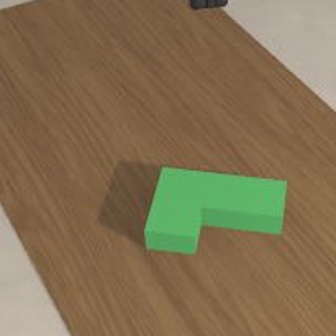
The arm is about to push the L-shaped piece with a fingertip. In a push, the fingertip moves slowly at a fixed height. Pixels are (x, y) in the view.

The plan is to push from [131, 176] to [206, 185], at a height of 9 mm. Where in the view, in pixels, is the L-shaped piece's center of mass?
[210, 206]

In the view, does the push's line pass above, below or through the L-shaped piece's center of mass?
Above it

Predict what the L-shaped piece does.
It slides, and turns clockwise by about 30° (seen from above).
